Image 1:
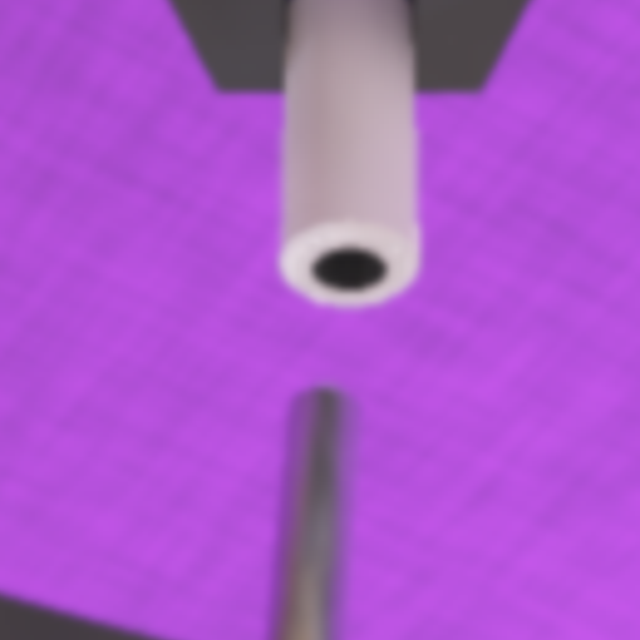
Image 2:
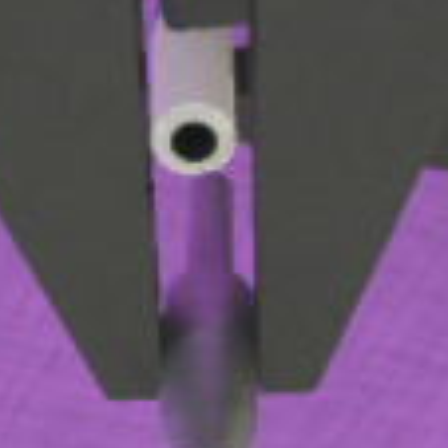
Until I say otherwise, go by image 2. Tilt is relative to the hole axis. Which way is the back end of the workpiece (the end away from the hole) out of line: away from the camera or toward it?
Toward it

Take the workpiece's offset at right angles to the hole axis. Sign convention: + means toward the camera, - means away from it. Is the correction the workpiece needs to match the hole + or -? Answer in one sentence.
The correction is -.

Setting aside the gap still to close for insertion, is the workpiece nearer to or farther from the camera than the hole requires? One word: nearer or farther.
nearer

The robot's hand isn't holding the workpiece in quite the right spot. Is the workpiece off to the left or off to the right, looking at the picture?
It's off to the right.

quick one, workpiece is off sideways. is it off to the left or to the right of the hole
to the right

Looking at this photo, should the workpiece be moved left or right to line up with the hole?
It should be moved left.
